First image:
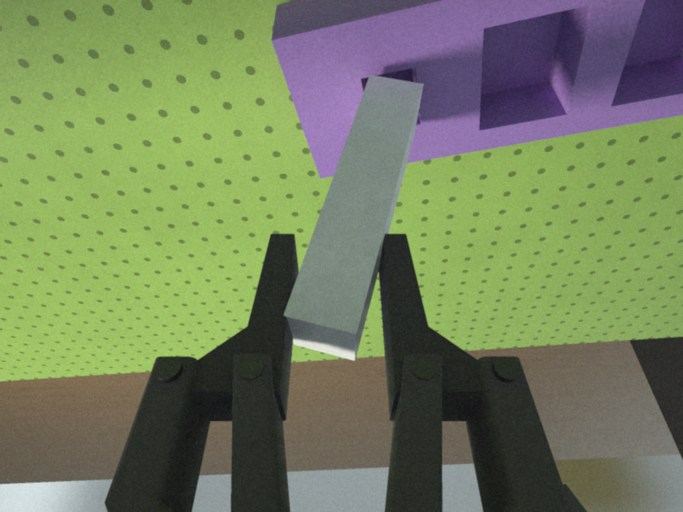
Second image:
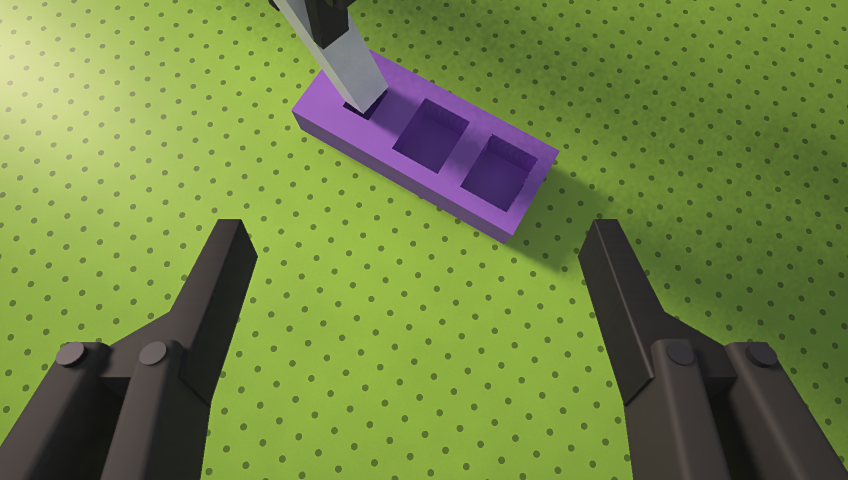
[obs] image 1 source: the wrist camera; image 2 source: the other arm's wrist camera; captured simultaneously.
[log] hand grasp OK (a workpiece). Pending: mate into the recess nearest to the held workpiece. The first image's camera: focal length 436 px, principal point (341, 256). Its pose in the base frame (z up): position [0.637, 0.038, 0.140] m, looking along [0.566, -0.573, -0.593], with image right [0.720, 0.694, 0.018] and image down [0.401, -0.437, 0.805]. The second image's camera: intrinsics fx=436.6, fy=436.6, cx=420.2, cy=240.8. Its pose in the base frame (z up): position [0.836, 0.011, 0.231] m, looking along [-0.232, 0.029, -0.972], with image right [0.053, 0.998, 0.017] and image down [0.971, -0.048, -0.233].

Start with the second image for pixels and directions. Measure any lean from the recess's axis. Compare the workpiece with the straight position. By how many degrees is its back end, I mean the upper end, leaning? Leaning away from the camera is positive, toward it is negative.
+9°
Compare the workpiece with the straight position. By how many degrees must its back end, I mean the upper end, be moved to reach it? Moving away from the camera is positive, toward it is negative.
-9°
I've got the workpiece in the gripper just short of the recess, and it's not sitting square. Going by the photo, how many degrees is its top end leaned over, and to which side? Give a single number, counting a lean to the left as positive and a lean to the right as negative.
16°
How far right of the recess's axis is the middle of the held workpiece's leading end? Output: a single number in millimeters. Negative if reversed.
1.0
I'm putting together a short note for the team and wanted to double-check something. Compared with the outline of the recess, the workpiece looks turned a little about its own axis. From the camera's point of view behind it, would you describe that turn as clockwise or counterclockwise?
Clockwise
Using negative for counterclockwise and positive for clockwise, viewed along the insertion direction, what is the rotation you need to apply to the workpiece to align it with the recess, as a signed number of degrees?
-12°
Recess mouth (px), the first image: (392, 102)
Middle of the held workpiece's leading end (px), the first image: (393, 106)
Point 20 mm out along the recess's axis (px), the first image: (398, 144)
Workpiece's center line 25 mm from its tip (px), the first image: (374, 167)
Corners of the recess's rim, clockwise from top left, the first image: (360, 78), (415, 67), (420, 124), (371, 133)
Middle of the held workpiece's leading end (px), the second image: (366, 93)
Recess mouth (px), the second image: (365, 98)
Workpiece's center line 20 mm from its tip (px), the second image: (350, 67)
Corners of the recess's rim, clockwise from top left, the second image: (362, 77), (388, 91), (368, 120), (342, 106)
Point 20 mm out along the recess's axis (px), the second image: (361, 76)
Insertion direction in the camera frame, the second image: [-0.02, 0.23, 0.97]
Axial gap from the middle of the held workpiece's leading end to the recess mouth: 3.6 mm
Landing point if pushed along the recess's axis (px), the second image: (367, 97)
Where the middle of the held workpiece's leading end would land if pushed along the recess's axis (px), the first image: (392, 99)
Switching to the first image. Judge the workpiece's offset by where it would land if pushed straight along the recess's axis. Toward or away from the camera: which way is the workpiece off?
Toward the camera
